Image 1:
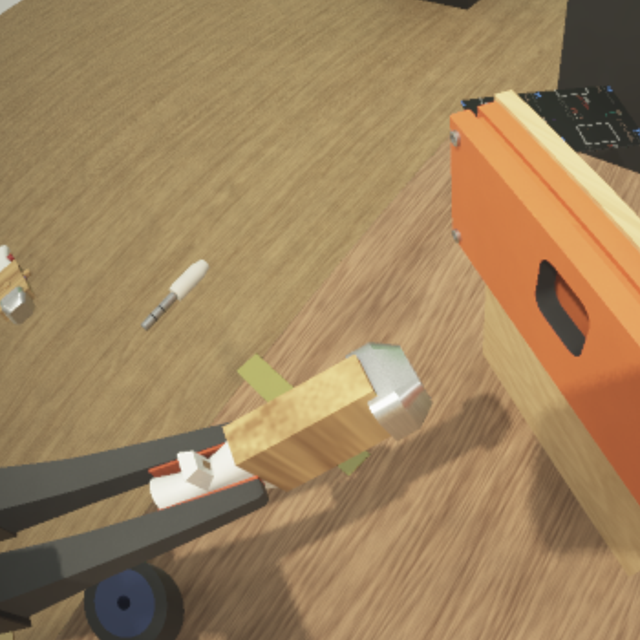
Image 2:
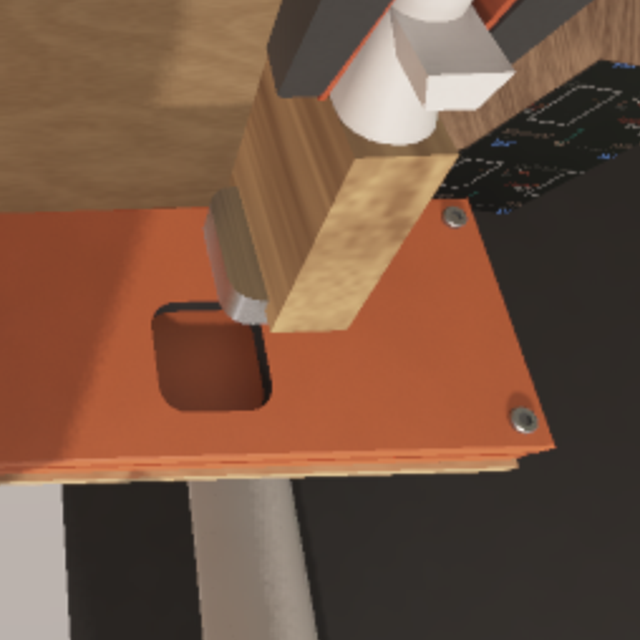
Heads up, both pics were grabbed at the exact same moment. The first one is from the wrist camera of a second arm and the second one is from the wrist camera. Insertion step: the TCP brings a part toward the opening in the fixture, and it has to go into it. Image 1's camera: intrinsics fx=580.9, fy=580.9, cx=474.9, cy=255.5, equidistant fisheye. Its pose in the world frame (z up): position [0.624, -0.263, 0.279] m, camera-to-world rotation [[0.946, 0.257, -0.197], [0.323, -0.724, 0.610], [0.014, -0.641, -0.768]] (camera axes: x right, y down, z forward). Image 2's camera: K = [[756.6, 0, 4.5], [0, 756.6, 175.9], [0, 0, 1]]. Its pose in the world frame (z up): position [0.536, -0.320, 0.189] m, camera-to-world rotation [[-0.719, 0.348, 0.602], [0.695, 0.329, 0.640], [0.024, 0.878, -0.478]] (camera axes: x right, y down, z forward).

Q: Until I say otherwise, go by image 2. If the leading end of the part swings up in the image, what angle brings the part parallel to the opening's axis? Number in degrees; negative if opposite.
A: 11

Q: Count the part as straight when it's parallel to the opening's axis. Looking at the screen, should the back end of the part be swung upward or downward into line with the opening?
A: downward

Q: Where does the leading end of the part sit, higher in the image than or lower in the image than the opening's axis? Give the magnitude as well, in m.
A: lower, 0.0001 m

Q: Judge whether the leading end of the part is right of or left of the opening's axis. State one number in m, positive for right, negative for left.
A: 0.0003
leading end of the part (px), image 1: (416,374)
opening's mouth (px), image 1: (560,309)
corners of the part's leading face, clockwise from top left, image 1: (397,341), (411,364), (435,405), (422,385)
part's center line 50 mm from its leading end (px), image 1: (255,462)
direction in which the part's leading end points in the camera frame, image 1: [0.86, -0.48, 0.16]
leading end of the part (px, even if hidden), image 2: (268,284)
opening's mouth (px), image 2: (210,354)
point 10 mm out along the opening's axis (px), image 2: (220,341)
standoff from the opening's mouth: 0.0446 m
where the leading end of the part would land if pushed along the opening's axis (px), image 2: (211,354)
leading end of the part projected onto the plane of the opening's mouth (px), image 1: (560,308)

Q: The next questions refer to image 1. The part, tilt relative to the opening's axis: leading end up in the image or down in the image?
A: up

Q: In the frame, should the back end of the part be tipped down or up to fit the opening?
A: up
